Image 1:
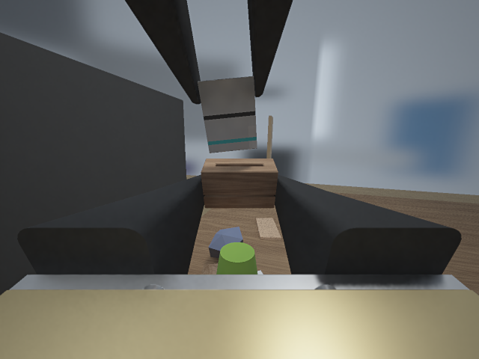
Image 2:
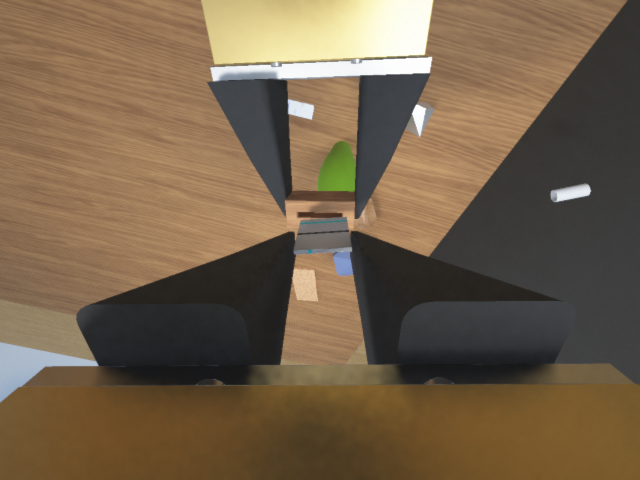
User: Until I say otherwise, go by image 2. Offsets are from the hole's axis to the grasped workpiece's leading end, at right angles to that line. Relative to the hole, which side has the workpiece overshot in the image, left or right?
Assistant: Right
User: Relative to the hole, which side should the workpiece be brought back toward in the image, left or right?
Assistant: Left
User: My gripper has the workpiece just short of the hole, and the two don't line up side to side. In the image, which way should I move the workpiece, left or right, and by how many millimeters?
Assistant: Left, 3 mm
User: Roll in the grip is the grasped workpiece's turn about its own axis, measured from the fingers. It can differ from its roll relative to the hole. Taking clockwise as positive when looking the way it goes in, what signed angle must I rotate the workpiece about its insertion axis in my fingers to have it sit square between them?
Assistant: 4°
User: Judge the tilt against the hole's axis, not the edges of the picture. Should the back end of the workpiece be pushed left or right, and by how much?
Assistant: Left, 6°
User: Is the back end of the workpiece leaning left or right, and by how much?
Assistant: Right, 6°
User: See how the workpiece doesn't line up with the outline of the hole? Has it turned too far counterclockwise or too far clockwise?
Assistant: counterclockwise
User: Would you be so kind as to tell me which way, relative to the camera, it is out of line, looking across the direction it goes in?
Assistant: Toward the camera
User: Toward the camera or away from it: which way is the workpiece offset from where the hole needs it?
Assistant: Toward
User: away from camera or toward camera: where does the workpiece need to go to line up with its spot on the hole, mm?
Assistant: away from camera, 1 mm
